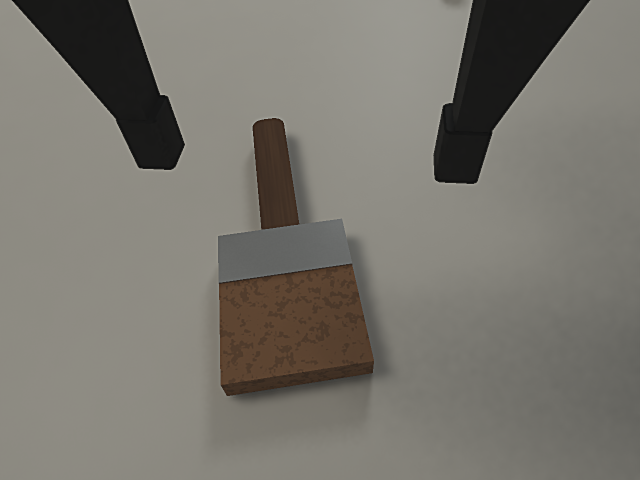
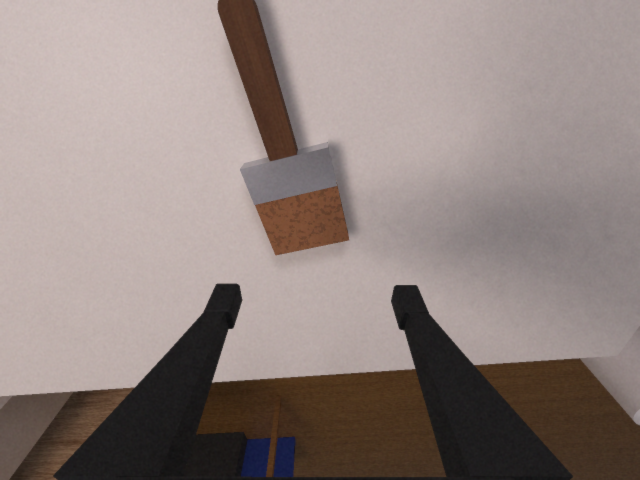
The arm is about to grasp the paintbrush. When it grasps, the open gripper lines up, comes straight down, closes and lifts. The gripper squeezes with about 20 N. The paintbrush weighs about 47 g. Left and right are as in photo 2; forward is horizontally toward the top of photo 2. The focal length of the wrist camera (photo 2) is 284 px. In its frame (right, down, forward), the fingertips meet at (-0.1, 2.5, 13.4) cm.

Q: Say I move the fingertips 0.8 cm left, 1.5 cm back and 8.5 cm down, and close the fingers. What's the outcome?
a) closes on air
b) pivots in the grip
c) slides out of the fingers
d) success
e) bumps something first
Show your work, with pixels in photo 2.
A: Open fingertips: (259, 228) and (353, 229)
Their height above the table: 0.7 cm
Way in: clear.
The fingers overlap it by 0.5 cm from their tips.
Width at the pads: 6.2 cm
Once gripped, the pads press on it about 15° from head-on.
Weight: about 47 g
Center of mass: (288, 170), 4.6 cm horizontally from the middle of where it's gripped
The pads can hold that.
Answer: d
